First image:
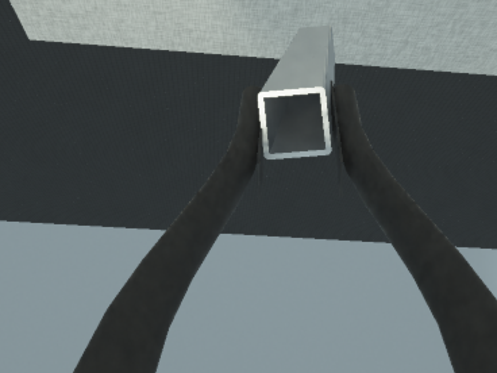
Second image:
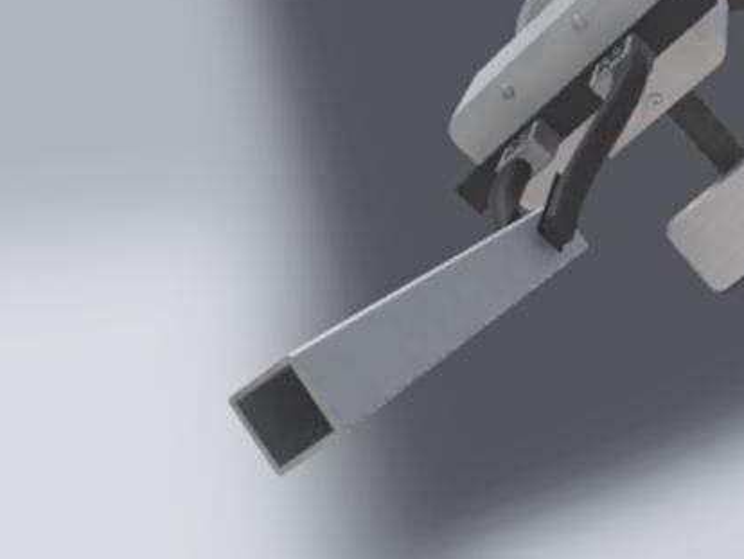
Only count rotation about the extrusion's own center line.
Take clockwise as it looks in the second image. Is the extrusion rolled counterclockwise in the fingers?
no

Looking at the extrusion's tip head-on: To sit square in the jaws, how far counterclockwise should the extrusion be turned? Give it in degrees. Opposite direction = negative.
5
